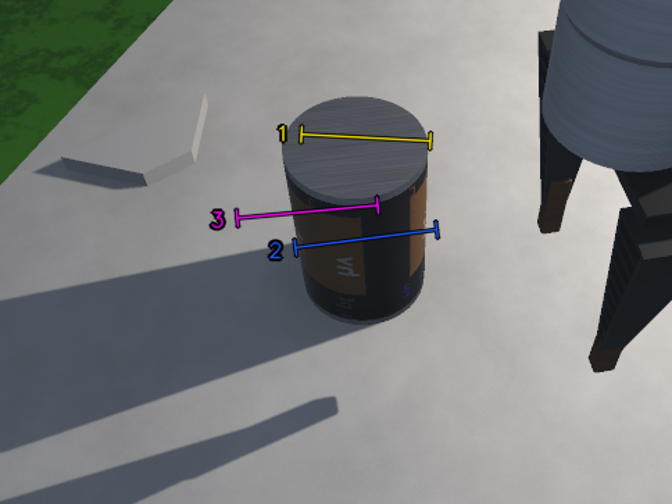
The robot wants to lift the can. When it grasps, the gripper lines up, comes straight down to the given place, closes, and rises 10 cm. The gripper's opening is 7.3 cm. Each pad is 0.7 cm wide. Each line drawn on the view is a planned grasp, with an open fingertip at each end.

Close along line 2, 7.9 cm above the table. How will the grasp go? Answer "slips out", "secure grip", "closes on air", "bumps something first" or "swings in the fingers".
slips out
